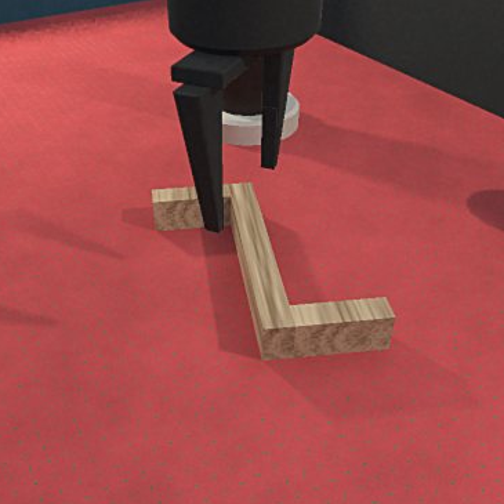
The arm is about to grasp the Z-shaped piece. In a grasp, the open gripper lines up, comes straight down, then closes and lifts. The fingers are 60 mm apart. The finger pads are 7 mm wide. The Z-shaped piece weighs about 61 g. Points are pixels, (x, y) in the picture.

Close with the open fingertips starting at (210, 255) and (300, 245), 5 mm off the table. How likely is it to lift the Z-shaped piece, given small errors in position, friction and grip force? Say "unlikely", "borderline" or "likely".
likely
